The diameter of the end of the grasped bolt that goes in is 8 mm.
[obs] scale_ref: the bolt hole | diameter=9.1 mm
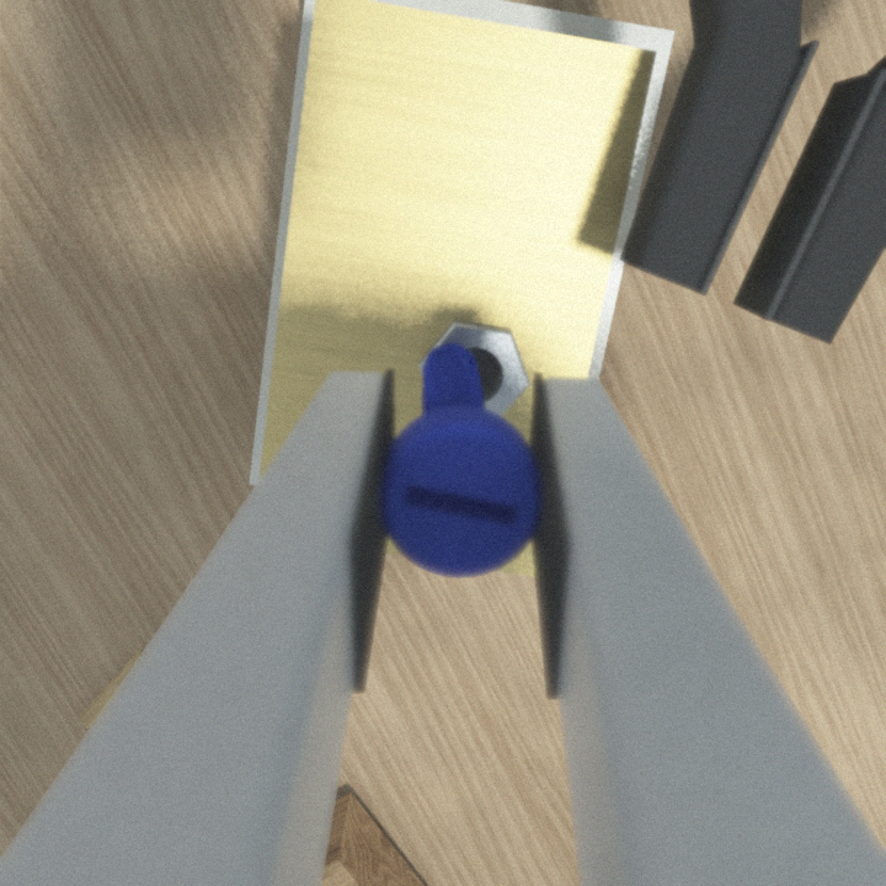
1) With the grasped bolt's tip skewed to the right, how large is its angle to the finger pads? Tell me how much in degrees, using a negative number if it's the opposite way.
-2

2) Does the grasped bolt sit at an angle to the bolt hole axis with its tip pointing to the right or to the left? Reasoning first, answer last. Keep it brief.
Tip at (450, 368)
50 mm back along its center line: (460, 485)
If it were straight, that would be at (439, 476)
The difference has a component of 20.2 px to the right
At about 10.36 px/mm, that's 20.2 / 10.36 = 1.9 mm
Its rear end leans asin(1.9 / 50) = 2° that way, so its tip points to the left
Final answer: Left

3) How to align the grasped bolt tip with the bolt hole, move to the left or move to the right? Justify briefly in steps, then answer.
Tip at (450, 368), bolt hole at (474, 375)
Gap along the axis ≈ 8.5 mm
Pushed straight in, it lands at (451, 357)
Its miss has a component of 23.3 px to the left
Scale that way ≈ 6.44 px/mm
Offset = 23.3 / 6.44 = 3.6 mm
Final answer: Right

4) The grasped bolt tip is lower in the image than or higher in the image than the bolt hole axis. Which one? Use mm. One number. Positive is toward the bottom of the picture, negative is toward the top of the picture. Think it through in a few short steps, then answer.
Tip at (450, 368), bolt hole at (474, 375)
Gap along the axis ≈ 8.5 mm
Pushed straight in, it lands at (451, 357)
Its miss has a component of 18.6 px toward the top of the picture
Scale that way ≈ 6.33 px/mm
Offset = 18.6 / 6.33 = 2.9 mm
Final answer: -2.9

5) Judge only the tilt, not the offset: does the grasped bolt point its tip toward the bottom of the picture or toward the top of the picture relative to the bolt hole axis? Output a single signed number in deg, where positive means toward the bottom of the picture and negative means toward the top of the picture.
-1

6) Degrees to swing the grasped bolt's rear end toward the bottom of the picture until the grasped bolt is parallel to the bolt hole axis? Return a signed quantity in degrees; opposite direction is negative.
-1

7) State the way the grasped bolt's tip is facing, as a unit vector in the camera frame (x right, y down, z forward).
[-0.01, -0.30, 0.95]

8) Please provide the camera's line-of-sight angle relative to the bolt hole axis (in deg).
12 degrees
